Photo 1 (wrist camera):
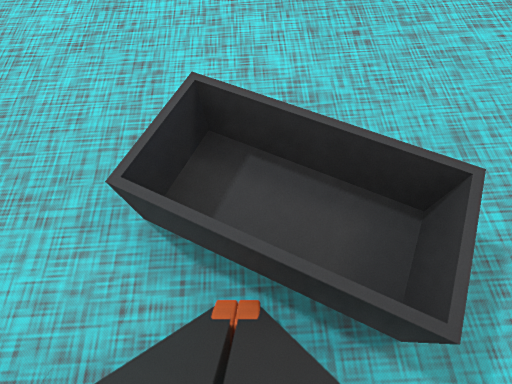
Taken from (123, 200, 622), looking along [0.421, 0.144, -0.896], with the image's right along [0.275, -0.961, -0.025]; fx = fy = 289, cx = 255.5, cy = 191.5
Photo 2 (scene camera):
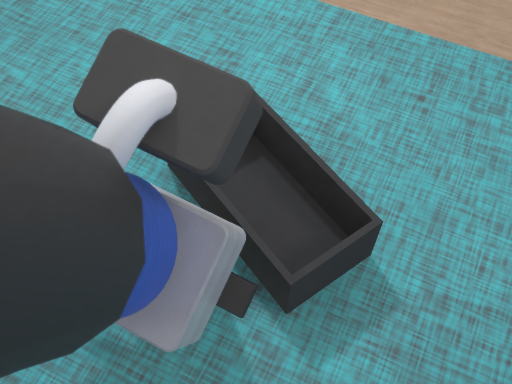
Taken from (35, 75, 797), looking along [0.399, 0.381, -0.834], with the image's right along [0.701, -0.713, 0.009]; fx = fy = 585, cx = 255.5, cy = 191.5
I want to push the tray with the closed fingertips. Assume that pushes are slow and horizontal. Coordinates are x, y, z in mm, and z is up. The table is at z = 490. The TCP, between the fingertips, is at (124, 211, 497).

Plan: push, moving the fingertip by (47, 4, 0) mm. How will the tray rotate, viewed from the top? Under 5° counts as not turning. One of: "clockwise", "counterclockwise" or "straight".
clockwise

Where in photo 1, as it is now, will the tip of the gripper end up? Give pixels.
(261, 213)

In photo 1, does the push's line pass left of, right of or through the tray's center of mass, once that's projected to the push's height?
Left of it
